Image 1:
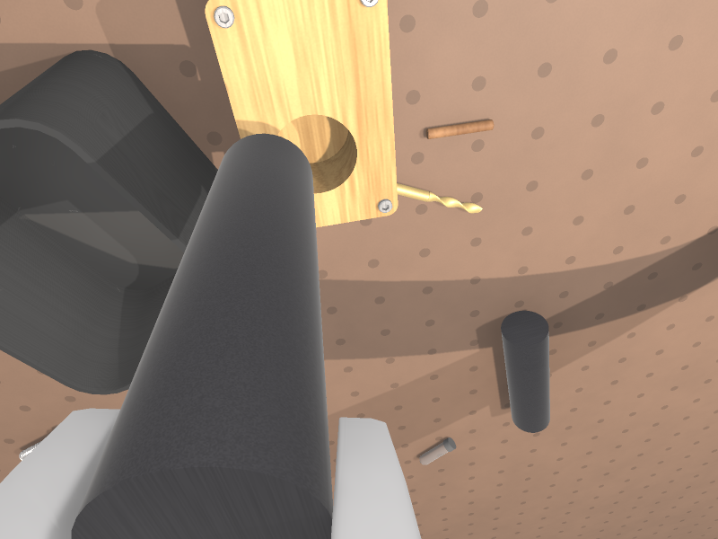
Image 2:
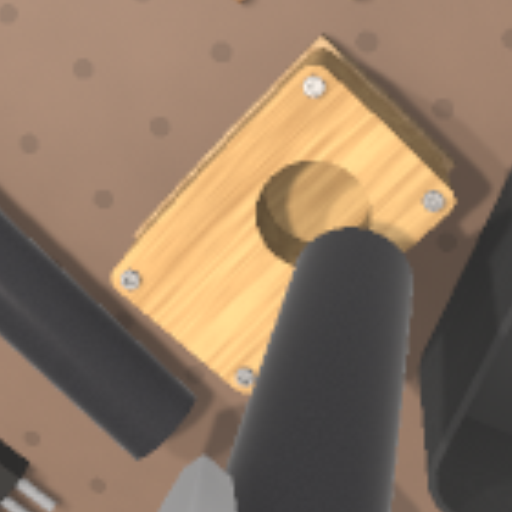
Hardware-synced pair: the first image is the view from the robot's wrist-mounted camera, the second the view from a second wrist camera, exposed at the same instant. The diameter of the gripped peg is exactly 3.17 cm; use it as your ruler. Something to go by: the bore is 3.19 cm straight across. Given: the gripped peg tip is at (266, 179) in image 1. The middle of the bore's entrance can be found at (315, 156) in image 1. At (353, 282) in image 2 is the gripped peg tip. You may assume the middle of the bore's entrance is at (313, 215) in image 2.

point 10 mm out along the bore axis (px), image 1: (317, 168)
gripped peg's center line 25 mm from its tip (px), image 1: (261, 211)
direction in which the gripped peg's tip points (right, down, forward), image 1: [-0.11, -0.54, 0.83]
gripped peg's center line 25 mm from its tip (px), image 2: (343, 326)
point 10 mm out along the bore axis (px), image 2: (311, 226)
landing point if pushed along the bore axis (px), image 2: (354, 263)
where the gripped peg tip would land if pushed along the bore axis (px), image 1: (267, 158)

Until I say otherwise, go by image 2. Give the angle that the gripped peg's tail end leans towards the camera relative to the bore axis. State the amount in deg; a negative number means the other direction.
-6

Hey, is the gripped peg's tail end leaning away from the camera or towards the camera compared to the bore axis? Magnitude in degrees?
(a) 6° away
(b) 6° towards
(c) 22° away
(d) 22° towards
a

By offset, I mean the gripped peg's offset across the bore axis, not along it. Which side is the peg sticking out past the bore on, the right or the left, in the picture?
right

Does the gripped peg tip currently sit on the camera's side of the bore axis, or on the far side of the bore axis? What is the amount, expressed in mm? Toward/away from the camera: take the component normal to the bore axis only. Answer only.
12.2 mm to the far side

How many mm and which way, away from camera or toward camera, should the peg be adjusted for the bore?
12.2 mm toward the camera.

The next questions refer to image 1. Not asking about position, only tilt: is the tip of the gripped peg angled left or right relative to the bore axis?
right

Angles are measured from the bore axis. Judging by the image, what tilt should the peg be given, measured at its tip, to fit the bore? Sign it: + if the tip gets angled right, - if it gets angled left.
-2°
